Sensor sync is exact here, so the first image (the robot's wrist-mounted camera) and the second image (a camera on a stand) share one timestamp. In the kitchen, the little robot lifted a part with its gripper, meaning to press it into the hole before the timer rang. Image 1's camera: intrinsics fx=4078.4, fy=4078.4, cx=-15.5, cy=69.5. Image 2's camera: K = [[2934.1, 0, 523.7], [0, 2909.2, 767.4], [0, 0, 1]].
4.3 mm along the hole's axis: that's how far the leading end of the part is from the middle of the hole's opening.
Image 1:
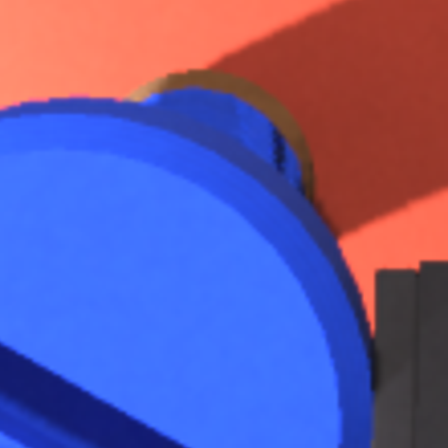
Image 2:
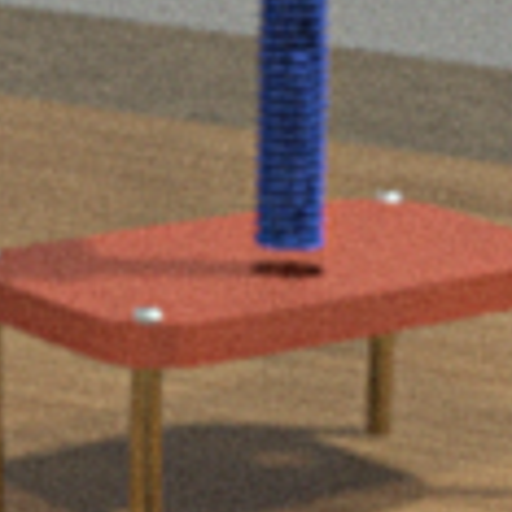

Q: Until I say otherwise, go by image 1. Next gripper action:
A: It's lined up and straight, so guide it straight in.
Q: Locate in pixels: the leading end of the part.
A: (195, 194)
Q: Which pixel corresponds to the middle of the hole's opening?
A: (199, 184)
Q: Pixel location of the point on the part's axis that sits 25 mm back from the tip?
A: (159, 256)
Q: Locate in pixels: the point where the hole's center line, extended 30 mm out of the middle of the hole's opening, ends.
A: (152, 258)
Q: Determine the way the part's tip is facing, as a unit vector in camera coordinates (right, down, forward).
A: [0.12, -0.09, 0.99]
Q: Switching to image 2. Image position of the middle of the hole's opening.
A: (287, 269)
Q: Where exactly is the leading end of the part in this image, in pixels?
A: (288, 244)
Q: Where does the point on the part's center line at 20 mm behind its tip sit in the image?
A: (290, 122)
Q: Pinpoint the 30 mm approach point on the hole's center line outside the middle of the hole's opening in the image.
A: (293, 86)
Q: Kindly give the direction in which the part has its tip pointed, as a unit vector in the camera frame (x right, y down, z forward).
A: [-0.05, 0.92, 0.40]
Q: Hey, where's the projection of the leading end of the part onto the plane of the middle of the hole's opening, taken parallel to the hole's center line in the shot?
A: (287, 269)
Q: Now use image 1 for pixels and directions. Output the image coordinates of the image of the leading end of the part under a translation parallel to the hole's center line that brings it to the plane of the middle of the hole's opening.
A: (201, 185)
